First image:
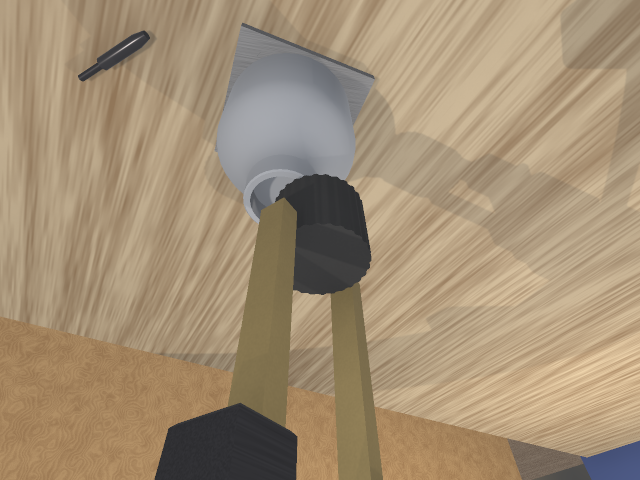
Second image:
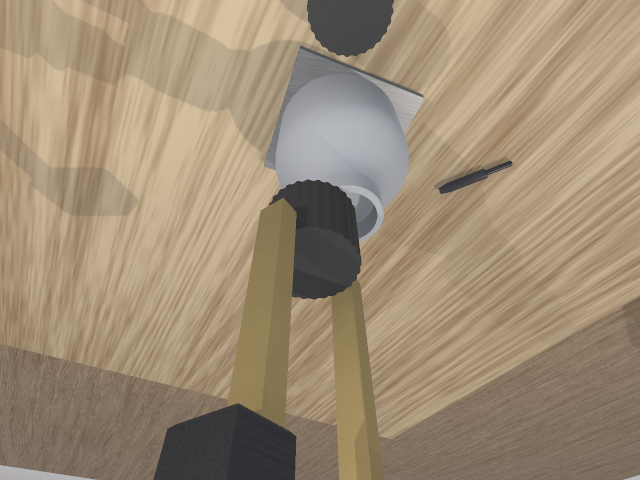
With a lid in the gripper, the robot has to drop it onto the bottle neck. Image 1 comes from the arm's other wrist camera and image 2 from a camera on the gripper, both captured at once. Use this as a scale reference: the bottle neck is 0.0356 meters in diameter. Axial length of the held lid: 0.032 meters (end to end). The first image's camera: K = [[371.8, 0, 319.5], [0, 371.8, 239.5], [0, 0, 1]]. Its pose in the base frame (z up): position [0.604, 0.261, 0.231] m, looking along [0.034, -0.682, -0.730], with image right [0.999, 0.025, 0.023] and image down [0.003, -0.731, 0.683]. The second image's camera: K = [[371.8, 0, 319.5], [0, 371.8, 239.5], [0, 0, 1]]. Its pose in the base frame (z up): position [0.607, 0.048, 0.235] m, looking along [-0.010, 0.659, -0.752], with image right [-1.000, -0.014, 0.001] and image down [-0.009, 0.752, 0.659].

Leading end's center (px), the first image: (318, 211)
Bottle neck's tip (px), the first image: (282, 203)
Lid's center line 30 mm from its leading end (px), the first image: (319, 258)
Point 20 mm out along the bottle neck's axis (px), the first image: (279, 232)
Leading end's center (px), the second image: (311, 217)
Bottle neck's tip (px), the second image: (346, 218)
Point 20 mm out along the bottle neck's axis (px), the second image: (348, 246)
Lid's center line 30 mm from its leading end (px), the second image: (310, 262)
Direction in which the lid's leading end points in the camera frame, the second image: [0.00, -0.66, 0.75]
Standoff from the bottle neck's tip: 0.003 m
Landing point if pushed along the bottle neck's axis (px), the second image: (311, 213)
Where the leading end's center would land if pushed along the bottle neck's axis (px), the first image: (318, 207)
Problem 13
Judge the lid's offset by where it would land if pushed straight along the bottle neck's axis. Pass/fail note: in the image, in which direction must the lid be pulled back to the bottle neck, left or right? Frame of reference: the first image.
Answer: Left
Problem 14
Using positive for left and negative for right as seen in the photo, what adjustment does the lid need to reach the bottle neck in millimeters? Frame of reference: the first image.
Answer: +17 mm
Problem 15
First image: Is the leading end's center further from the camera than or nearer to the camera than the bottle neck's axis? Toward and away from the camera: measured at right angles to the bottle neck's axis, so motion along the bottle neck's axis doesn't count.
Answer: Further
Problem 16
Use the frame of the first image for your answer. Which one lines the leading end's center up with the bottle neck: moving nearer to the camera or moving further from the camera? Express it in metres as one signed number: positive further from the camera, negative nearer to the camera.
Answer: -0.002
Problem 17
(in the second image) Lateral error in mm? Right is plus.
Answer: -16 mm
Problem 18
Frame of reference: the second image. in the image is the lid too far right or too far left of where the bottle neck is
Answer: too far left
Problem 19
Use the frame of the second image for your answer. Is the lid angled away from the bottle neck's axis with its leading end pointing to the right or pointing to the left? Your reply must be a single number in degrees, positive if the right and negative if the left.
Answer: 0
